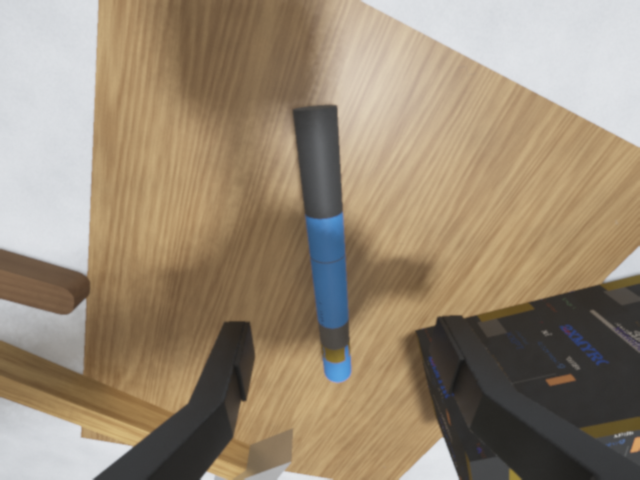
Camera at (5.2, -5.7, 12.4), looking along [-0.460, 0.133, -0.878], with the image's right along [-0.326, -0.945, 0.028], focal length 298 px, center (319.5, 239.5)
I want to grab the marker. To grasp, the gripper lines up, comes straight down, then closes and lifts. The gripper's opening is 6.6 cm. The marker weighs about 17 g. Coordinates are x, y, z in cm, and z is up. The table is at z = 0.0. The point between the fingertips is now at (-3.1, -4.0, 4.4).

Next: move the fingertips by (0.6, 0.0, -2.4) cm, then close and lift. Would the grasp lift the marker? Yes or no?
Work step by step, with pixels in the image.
Open fingertips: (256, 286) and (409, 282)
Their height above the table: 2.0 cm
Way in: clear.
Between the pads: nothing. They close 0.4 cm short of it.
Answer: No

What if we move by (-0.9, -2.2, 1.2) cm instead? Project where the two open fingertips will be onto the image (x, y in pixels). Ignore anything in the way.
(320, 367) and (514, 361)
